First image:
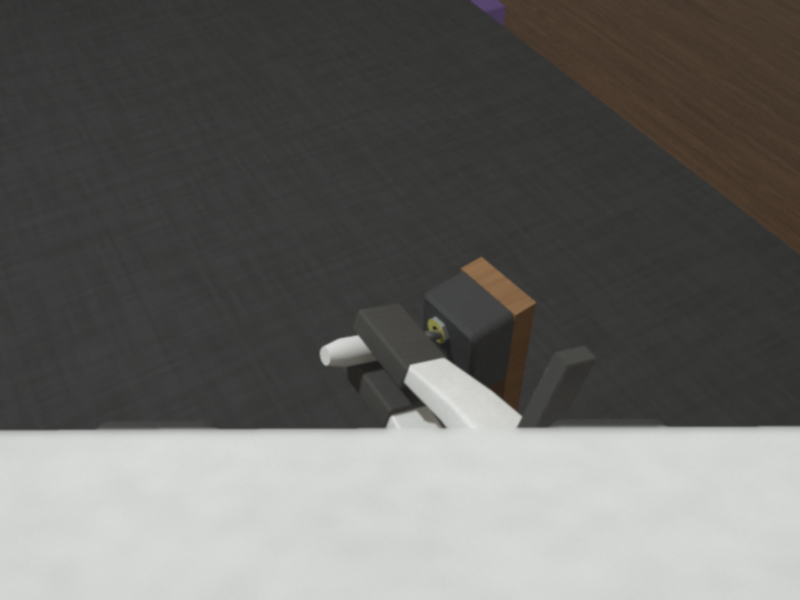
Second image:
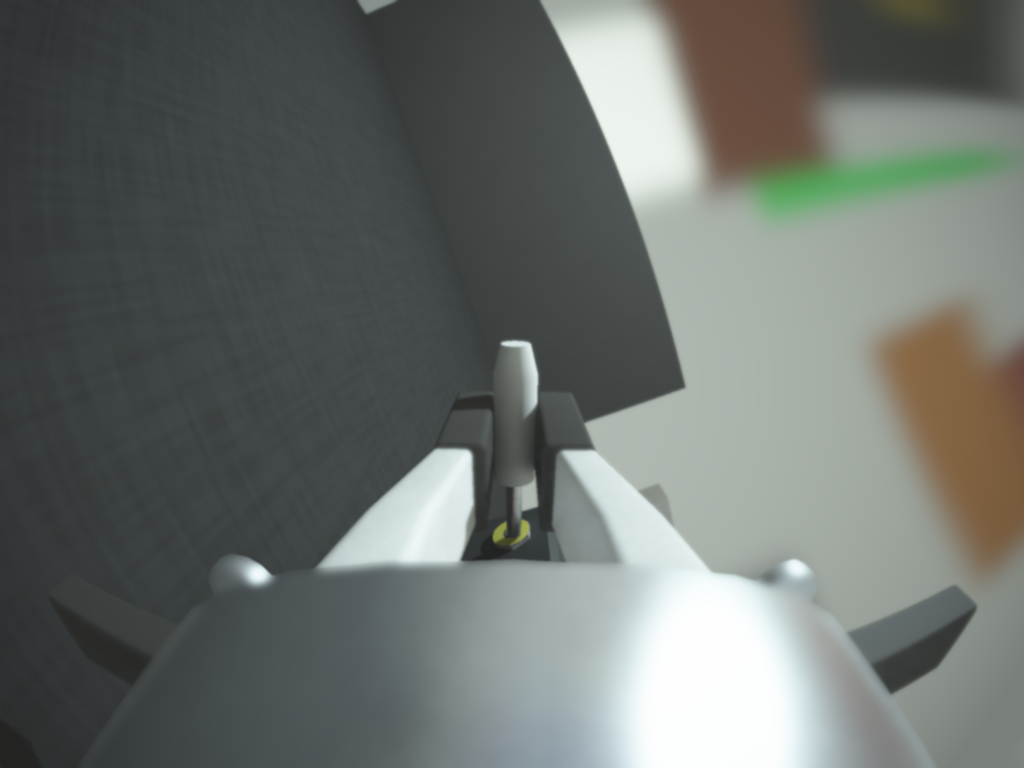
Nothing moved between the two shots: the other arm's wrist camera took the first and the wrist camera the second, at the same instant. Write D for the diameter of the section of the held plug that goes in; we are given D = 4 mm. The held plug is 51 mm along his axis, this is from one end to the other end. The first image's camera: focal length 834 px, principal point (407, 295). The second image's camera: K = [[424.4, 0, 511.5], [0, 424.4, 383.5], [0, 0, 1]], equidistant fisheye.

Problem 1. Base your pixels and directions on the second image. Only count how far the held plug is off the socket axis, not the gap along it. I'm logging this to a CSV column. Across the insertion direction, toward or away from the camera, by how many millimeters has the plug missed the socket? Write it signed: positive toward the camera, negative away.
3
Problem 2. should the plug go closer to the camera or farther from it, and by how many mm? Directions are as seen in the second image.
farther from the camera, 3 mm
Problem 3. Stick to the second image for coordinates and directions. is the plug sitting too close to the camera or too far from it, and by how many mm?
too close to the camera, 3 mm
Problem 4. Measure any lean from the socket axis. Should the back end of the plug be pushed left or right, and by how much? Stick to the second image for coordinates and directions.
Left, 21°
